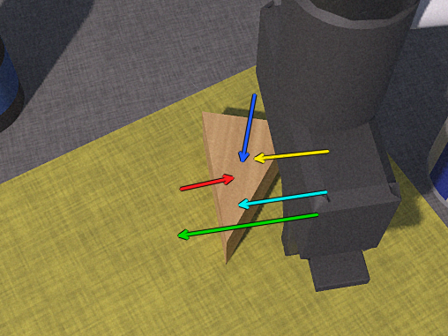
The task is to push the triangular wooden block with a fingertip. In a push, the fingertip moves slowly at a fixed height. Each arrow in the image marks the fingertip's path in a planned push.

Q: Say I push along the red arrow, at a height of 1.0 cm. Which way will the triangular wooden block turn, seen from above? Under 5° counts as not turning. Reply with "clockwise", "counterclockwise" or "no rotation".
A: no rotation
